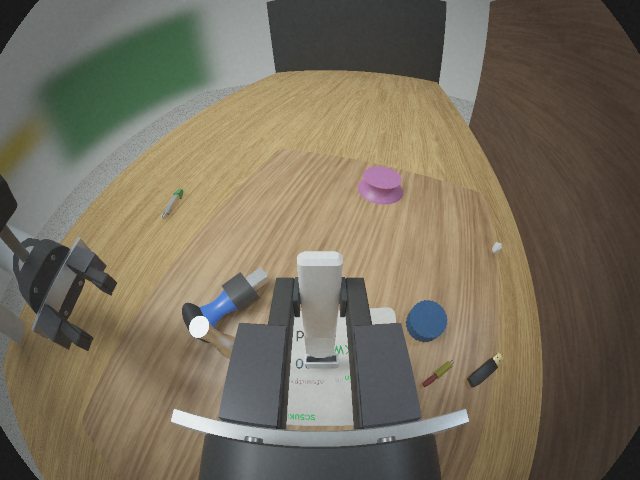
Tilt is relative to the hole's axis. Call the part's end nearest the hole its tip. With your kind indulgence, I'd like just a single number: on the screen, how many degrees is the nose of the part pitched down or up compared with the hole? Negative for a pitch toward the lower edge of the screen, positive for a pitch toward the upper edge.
-13.9°
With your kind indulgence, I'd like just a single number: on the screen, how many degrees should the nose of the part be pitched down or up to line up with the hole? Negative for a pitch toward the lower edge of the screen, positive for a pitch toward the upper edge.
+13.9°
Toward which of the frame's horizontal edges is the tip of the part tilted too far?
Toward the bottom edge
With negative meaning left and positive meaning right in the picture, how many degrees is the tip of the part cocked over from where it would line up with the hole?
-3.2°
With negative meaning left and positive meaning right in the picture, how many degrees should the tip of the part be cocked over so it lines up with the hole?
3.2°
